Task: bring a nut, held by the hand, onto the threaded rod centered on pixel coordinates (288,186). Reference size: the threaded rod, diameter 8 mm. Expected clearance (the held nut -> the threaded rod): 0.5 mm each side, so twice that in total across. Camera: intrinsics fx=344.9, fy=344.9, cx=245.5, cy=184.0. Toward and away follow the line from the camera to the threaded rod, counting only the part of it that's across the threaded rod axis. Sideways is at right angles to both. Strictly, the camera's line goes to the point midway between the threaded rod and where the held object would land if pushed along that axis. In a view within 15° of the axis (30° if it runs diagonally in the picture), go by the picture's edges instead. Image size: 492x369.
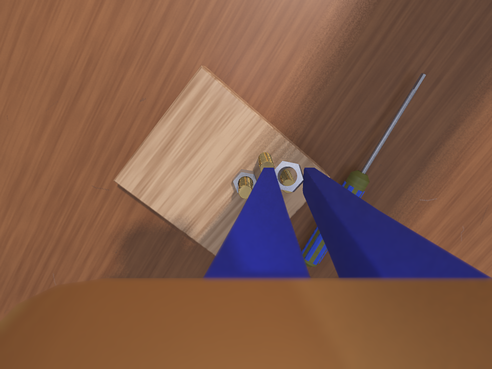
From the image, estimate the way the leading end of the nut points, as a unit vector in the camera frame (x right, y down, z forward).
[0.27, 0.05, 0.96]

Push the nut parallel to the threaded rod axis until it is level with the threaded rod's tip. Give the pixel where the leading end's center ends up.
[285, 166]

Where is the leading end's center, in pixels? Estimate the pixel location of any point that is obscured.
[289, 177]

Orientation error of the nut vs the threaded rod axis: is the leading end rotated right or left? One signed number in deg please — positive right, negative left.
7

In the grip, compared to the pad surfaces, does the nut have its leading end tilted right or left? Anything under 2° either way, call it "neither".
right

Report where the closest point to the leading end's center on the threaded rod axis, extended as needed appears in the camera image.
[293, 199]

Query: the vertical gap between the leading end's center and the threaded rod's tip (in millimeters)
19.5 mm

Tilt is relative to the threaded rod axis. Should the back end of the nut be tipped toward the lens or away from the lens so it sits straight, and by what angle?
Away from the lens, 25°

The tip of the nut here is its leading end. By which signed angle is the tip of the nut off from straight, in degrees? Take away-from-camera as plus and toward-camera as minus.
+25°

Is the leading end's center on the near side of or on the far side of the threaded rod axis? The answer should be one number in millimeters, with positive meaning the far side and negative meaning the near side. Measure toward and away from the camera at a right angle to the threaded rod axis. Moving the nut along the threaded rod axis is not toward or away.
-11.3

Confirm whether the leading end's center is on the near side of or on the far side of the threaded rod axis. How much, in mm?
near side, 11.3 mm

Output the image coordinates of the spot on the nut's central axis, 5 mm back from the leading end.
[287, 176]

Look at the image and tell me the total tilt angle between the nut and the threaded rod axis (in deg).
26°
